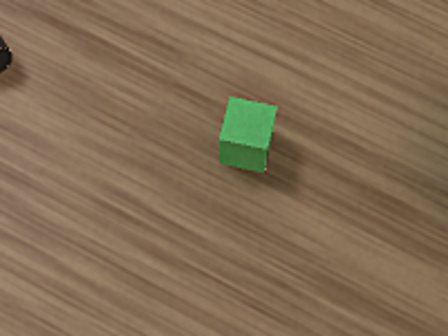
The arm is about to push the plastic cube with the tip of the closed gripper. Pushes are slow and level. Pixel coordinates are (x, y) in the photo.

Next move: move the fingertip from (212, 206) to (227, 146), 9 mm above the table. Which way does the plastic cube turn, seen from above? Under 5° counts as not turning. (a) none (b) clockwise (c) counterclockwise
b

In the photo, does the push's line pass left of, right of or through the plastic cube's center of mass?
Left of it

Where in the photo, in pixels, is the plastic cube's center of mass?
(247, 135)

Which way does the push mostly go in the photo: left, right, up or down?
up
